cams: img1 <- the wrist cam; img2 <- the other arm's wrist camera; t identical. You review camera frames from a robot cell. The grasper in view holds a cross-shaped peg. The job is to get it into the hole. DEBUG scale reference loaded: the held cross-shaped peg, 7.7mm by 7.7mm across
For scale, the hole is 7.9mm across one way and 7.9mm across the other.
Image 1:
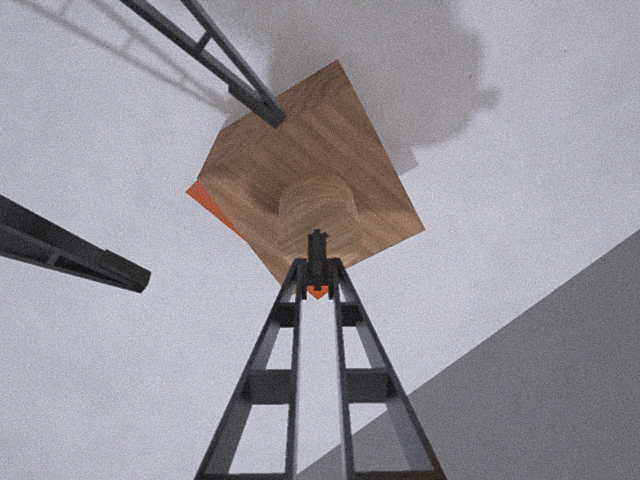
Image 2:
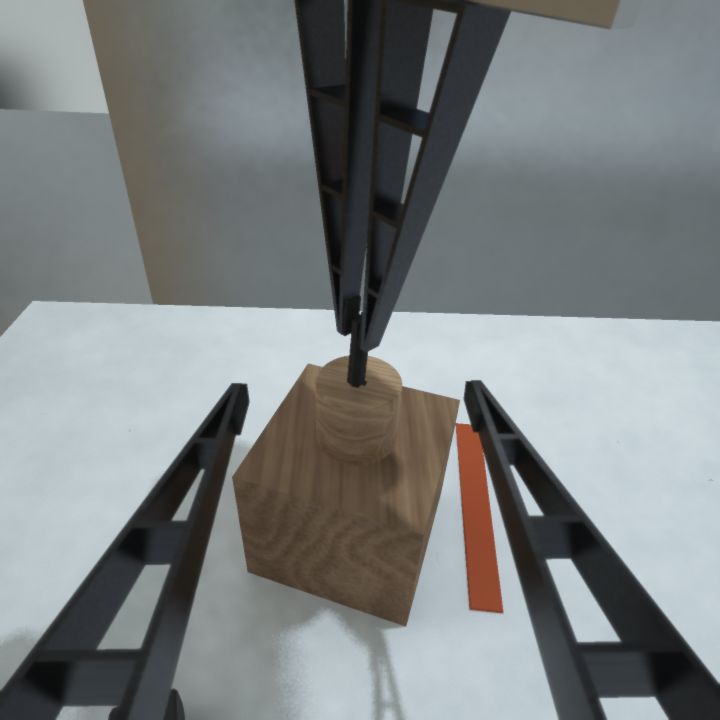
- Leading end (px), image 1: (316, 236)
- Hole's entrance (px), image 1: (319, 238)
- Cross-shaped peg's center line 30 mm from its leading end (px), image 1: (317, 279)
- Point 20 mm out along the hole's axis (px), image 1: (322, 263)
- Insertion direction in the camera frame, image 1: [-0.05, -0.52, 0.85]
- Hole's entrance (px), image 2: (357, 381)
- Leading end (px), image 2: (355, 380)
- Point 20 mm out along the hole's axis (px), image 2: (359, 344)
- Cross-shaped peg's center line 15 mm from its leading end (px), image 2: (358, 353)
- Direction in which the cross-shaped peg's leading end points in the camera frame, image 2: [-0.08, 0.78, 0.62]
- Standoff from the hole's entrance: 2.9 mm
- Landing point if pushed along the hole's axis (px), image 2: (355, 385)
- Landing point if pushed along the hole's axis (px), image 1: (316, 233)

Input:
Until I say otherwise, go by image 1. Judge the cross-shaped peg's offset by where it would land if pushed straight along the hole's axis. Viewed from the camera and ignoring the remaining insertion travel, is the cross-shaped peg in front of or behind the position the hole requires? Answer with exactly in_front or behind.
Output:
in_front

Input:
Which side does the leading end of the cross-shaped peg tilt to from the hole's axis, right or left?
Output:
Right

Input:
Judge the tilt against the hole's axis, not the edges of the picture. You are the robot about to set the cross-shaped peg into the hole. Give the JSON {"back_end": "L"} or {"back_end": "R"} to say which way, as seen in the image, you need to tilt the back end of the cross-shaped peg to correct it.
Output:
{"back_end": "R"}

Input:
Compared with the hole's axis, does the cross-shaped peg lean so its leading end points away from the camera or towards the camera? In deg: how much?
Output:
Towards, 1 deg

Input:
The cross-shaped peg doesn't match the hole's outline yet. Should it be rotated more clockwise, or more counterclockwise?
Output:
It should be rotated more counterclockwise.

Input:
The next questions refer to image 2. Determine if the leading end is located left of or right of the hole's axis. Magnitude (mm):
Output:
Left, 0.8 mm
